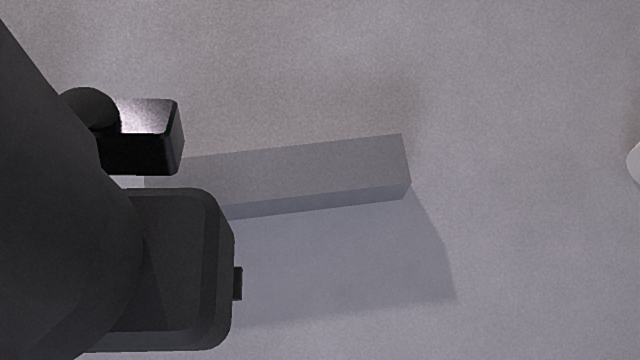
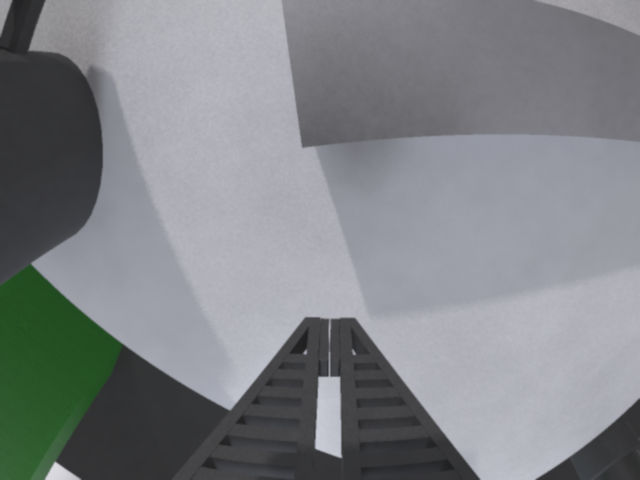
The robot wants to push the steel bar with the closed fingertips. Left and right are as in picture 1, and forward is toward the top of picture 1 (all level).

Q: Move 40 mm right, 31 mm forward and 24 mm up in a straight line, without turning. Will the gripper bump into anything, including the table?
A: No
